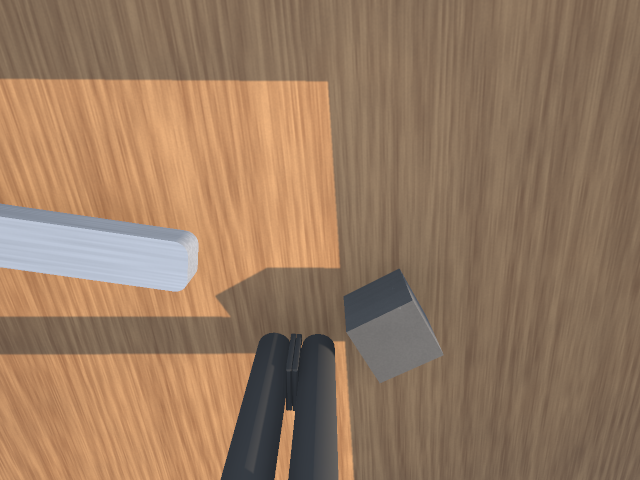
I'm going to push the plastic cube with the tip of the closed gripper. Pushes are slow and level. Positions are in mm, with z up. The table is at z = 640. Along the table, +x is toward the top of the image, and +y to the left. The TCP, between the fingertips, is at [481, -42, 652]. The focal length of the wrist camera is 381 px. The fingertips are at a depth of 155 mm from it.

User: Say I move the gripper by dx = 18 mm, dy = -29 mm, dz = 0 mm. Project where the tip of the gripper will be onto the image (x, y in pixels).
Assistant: [368, 315]

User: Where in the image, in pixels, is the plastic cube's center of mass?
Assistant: [390, 323]

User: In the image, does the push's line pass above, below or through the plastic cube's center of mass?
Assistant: Above it

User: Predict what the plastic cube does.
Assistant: It slides, and turns clockwise by about 30° (seen from above).

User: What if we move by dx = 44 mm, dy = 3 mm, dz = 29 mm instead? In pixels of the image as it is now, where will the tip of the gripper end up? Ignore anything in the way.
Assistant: [276, 290]

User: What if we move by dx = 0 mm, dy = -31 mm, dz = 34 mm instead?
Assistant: [383, 420]
